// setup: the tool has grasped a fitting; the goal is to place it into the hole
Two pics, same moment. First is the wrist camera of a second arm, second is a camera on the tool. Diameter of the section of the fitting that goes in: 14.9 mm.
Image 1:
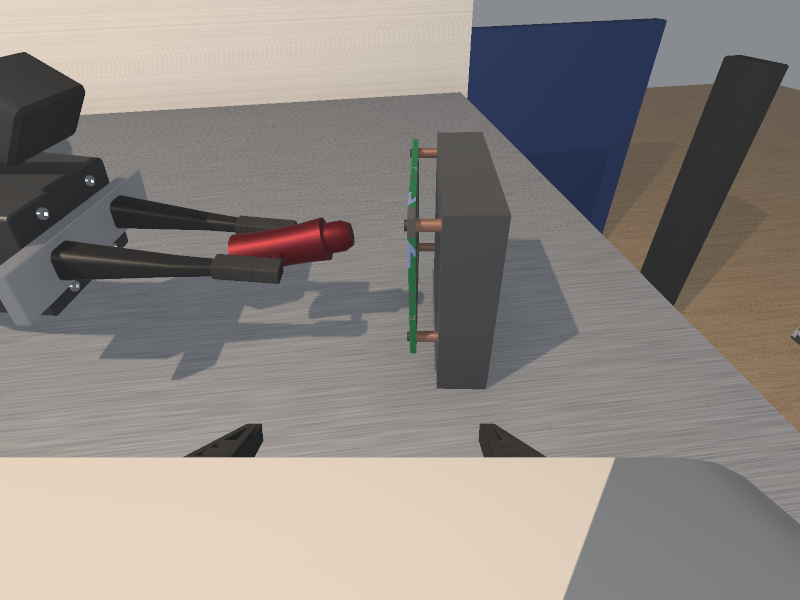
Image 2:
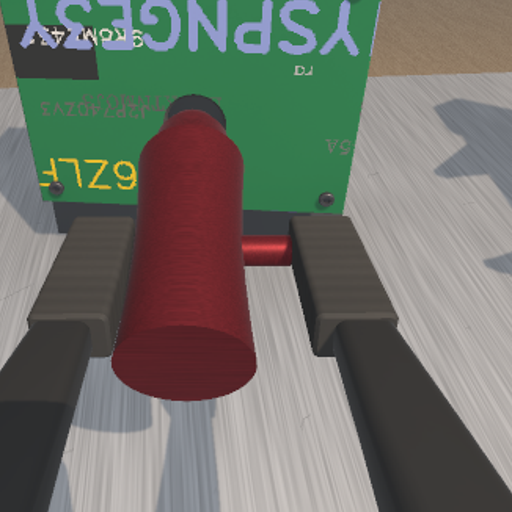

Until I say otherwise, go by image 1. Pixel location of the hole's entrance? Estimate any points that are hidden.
[411, 252]

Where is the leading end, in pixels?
[351, 234]

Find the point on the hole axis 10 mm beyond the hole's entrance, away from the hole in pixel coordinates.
[391, 252]

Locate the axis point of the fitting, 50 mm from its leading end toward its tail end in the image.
[253, 252]

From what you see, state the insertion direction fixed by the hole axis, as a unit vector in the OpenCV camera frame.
[1.00, 0.01, -0.06]

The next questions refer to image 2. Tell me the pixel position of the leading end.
[192, 130]

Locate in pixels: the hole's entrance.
[194, 124]

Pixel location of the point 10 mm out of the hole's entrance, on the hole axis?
[190, 141]

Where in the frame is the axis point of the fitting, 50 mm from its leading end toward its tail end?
[185, 324]

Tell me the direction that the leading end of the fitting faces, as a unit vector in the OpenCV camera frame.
[0.00, -0.73, 0.68]

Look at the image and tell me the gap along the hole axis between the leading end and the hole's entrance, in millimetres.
28 mm

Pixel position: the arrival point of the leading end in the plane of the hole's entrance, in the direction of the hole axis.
[204, 80]

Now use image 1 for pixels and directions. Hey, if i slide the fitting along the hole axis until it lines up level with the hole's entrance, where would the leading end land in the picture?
[411, 233]

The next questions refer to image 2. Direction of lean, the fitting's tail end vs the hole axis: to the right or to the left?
right

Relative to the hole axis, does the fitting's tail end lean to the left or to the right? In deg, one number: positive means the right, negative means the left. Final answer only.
+6

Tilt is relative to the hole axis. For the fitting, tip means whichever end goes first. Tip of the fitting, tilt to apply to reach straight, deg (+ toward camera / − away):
-8°

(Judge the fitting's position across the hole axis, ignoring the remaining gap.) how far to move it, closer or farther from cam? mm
farther, 12 mm

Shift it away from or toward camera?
Away

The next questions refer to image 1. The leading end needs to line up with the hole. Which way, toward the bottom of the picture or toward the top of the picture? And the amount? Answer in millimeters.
down, 9 mm

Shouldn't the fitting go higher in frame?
No
